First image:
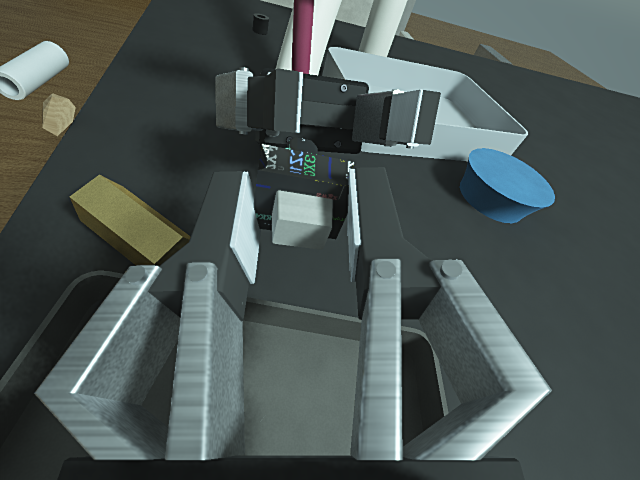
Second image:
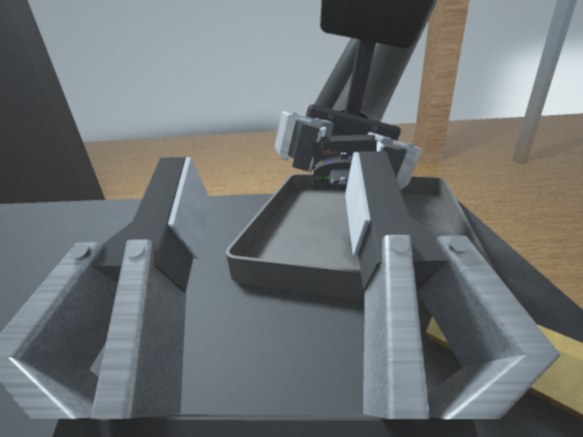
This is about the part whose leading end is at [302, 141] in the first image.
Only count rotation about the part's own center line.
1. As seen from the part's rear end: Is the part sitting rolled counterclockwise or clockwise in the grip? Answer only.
Clockwise
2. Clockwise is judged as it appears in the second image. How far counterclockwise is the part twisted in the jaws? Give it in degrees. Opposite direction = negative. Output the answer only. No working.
16
